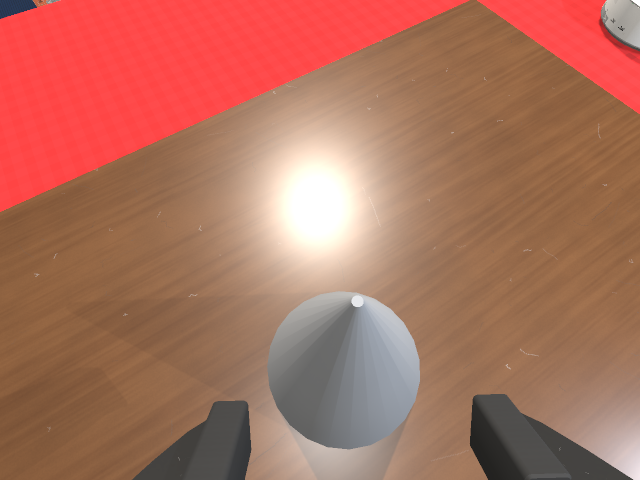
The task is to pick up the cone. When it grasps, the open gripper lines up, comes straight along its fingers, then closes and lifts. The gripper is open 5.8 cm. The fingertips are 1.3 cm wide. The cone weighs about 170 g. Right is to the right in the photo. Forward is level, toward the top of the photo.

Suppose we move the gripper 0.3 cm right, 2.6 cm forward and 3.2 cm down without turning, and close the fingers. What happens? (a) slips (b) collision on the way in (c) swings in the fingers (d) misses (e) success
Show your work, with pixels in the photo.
Open fingertips: (277, 353) and (436, 349)
Their height above the table: 7.6 cm
Way in: clear.
The fingers overlap it by 0.6 cm from their tips.
They meet a corner or a slope.
That's too steep for friction to hold.
Answer: a
